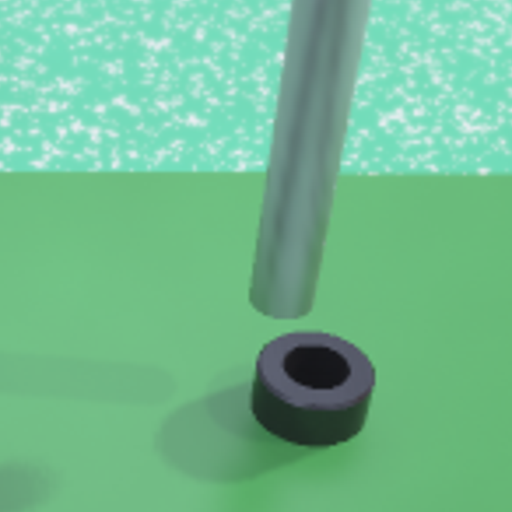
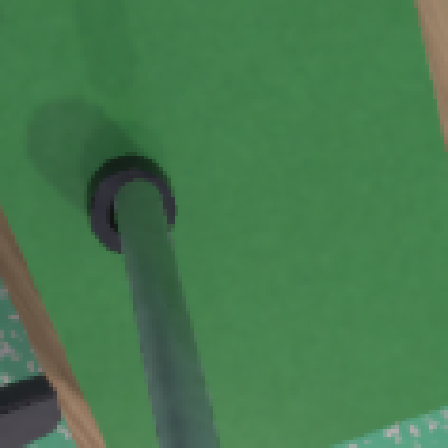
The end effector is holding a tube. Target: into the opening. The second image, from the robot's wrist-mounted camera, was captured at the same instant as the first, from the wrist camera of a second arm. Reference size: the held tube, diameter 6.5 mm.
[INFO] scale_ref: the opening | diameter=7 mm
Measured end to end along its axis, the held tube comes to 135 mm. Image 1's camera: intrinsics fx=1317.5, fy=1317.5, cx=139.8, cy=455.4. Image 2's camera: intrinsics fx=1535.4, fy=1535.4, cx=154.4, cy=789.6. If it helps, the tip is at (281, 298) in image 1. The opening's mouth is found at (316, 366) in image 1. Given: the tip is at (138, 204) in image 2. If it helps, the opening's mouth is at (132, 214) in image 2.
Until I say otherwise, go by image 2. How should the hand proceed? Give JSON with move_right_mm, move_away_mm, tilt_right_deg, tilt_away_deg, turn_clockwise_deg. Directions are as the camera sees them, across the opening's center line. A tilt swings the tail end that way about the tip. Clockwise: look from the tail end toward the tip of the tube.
{"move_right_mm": -1.0, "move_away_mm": 4.6, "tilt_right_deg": 0, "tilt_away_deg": 0, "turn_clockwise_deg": 0}
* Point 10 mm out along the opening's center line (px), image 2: (139, 246)
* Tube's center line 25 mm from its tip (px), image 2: (156, 291)
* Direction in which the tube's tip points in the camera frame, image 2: [-0.10, -0.70, 0.71]
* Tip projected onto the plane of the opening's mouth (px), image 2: (133, 181)
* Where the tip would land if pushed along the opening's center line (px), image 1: (271, 356)
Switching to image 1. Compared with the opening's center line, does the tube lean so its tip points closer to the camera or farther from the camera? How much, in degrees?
0.0°
